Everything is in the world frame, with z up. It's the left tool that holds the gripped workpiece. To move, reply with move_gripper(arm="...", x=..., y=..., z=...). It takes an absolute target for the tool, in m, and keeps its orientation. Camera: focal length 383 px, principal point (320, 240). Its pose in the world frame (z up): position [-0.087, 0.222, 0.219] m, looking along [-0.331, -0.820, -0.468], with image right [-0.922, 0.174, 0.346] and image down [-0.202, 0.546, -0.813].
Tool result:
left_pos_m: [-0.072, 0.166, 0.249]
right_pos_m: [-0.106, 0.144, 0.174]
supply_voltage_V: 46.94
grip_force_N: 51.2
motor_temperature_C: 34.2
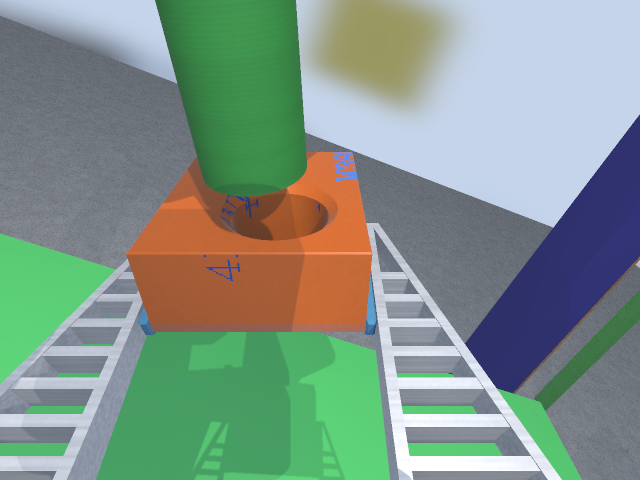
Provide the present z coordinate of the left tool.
0.249 m
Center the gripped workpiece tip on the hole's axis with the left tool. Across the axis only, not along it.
move_gripper(arm="left", x=-0.076, y=0.163, z=0.250)
